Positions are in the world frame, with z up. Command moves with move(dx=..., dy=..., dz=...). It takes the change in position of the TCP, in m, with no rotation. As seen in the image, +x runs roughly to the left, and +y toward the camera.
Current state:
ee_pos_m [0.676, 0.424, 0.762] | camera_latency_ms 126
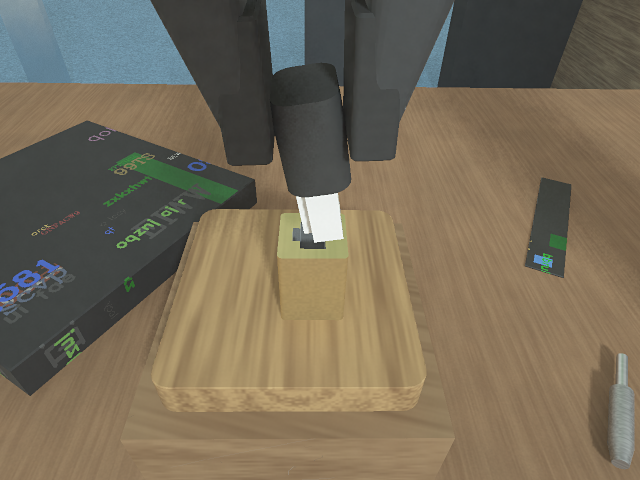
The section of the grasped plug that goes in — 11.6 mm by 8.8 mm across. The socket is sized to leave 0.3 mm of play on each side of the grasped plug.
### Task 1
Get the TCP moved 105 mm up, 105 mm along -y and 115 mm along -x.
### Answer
move(dx=-0.115, dy=-0.105, dz=0.105)
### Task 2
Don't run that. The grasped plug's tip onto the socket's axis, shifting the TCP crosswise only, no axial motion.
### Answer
move(dx=0.003, dy=-0.015, dz=0.000)
